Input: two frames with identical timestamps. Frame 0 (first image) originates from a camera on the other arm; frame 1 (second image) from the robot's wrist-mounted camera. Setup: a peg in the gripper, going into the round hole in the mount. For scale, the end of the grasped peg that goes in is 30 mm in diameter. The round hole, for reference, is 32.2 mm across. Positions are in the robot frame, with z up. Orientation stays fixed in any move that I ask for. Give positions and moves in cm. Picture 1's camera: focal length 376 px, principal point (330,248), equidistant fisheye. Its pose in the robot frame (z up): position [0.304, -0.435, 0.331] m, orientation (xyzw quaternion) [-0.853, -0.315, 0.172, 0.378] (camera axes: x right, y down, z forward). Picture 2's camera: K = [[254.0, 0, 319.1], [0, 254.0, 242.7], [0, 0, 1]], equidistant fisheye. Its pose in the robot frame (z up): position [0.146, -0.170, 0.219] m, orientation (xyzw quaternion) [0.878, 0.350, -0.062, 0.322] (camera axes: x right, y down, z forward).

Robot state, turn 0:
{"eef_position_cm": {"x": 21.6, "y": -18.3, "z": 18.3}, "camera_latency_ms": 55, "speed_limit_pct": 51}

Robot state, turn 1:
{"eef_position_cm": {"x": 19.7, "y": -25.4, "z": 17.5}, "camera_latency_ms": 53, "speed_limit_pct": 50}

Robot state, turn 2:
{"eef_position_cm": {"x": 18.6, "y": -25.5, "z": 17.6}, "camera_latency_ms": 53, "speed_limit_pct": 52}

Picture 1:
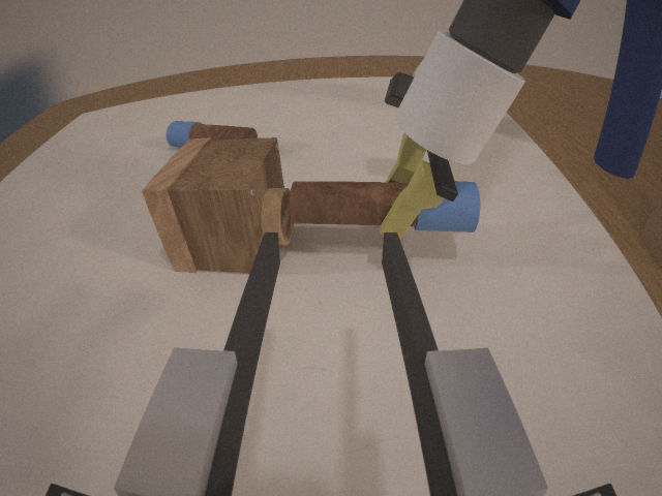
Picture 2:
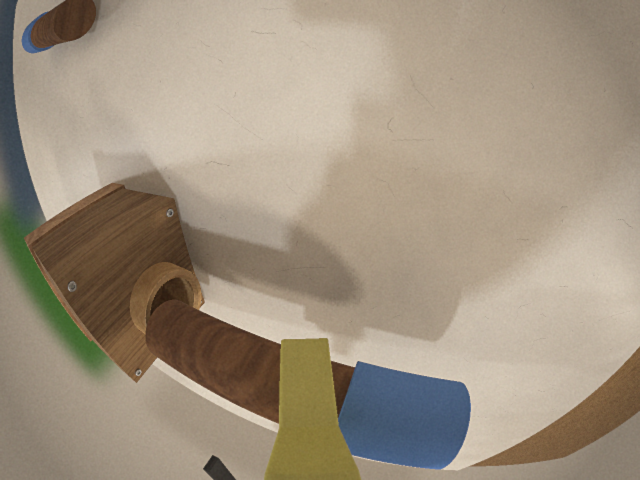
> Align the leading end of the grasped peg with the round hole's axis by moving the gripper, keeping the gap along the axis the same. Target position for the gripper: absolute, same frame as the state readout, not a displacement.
{"x": 18.6, "y": -25.6, "z": 16.4}
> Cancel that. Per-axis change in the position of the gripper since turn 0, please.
{"x": -3.0, "y": -7.2, "z": -0.7}
